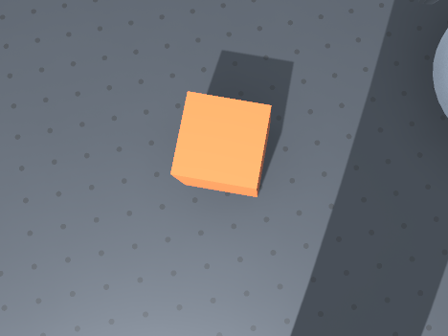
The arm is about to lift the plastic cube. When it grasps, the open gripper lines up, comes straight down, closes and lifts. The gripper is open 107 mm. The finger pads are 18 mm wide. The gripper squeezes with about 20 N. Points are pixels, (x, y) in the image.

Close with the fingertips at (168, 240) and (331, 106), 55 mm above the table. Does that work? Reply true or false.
false
